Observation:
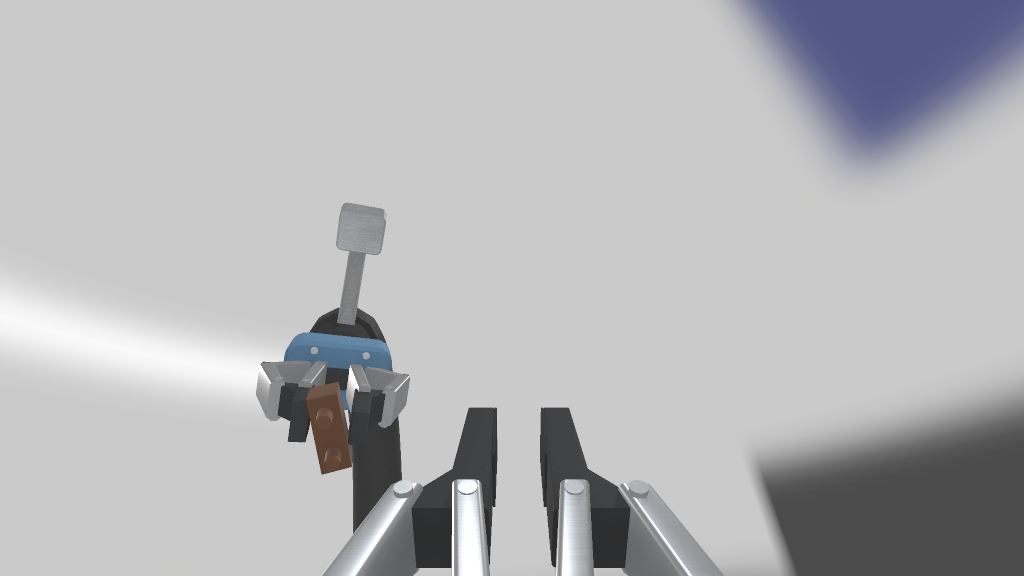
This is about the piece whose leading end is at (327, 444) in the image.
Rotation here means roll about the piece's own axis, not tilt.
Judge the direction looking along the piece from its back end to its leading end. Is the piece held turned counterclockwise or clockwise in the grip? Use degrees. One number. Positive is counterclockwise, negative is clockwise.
-18.2
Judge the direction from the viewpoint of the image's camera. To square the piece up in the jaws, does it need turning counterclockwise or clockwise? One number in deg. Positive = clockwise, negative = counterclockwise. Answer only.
18.2
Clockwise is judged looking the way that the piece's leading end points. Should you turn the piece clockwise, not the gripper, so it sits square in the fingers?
no
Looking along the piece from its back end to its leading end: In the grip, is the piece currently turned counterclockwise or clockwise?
clockwise
